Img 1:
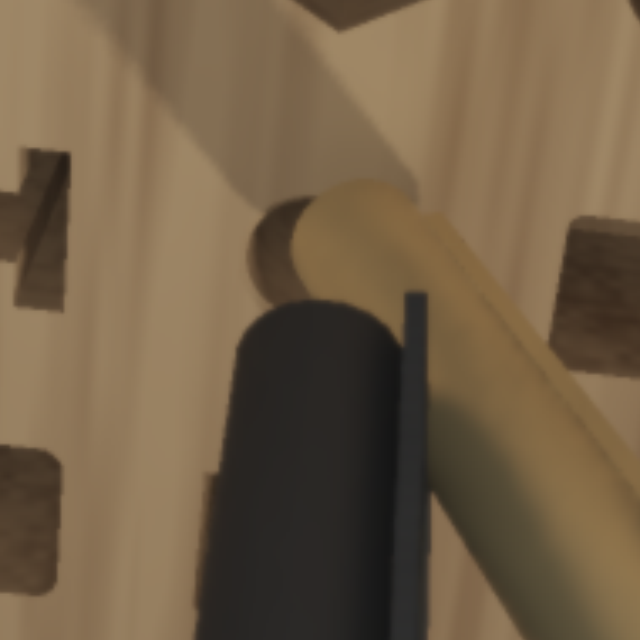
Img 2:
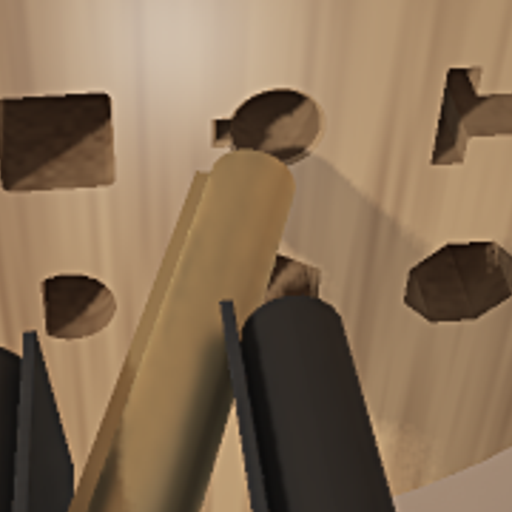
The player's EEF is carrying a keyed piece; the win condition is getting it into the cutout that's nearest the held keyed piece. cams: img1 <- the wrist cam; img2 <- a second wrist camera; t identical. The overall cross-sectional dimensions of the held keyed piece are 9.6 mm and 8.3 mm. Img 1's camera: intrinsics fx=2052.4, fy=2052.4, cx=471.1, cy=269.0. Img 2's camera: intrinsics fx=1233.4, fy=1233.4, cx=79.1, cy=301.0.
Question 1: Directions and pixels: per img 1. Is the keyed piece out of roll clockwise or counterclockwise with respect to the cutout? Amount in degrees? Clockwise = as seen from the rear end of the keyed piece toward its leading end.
Counterclockwise, 8°
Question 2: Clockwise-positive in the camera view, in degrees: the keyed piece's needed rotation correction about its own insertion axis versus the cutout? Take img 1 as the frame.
8°
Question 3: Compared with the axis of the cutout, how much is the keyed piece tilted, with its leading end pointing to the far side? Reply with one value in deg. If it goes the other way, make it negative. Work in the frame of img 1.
+3
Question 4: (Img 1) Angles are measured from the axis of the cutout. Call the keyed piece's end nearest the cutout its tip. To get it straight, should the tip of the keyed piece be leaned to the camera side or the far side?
Lean it 3° to the camera side.
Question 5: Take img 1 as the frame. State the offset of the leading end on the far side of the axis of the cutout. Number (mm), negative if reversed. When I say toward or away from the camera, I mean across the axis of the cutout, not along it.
-3.7
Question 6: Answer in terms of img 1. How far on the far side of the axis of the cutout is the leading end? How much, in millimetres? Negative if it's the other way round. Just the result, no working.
-3.7
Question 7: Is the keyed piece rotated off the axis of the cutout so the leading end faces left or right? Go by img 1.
Left
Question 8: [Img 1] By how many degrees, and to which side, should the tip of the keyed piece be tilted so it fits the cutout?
20° to the right
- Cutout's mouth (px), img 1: (313, 263)
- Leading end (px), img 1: (356, 240)
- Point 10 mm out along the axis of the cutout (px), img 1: (302, 342)
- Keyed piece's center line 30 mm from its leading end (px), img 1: (536, 500)
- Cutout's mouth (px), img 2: (275, 129)
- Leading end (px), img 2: (252, 183)
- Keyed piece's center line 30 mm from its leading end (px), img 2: (171, 427)
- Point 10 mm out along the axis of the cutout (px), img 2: (291, 197)
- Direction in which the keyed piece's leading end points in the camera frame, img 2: [0.31, -0.72, 0.62]
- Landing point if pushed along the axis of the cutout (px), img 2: (248, 161)
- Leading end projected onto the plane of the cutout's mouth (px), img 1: (359, 216)
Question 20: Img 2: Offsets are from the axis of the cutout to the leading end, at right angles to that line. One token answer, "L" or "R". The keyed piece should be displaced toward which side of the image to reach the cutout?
R
